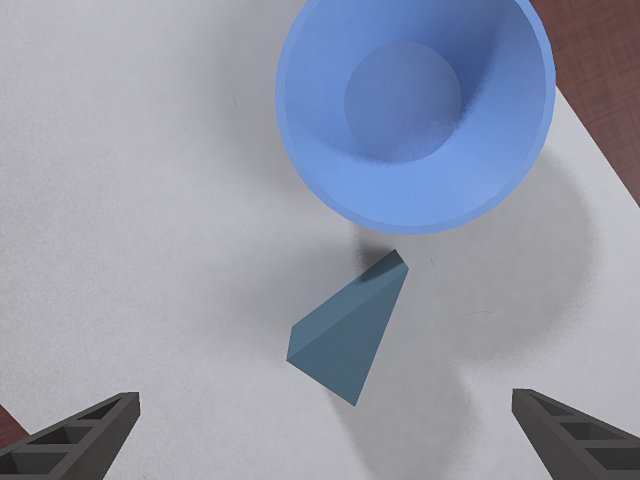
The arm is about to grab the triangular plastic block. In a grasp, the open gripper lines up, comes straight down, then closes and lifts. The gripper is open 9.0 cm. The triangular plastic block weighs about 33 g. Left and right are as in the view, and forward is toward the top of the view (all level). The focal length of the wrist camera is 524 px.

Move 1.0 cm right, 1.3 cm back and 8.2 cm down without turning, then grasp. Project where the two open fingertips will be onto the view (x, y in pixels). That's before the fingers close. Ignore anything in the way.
[237, 335] and [462, 333]

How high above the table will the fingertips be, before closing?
3.0 cm

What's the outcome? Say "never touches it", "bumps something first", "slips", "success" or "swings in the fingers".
success
